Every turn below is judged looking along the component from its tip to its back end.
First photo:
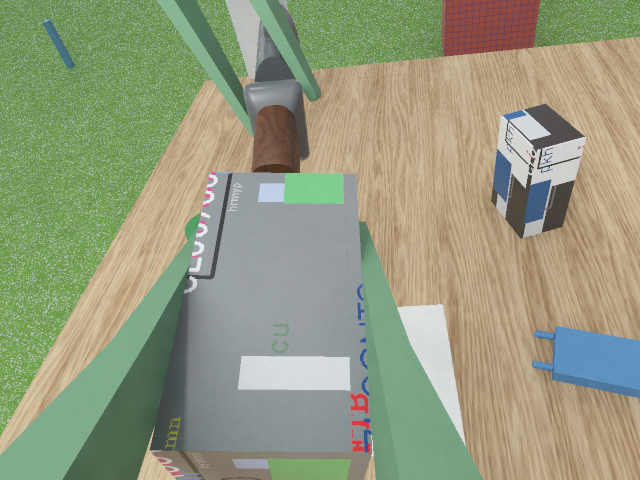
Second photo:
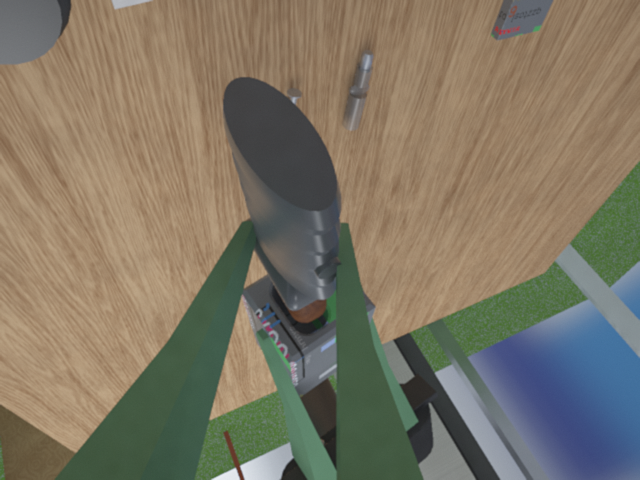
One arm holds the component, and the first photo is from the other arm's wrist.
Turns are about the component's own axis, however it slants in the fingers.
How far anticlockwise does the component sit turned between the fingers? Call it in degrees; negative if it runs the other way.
-32
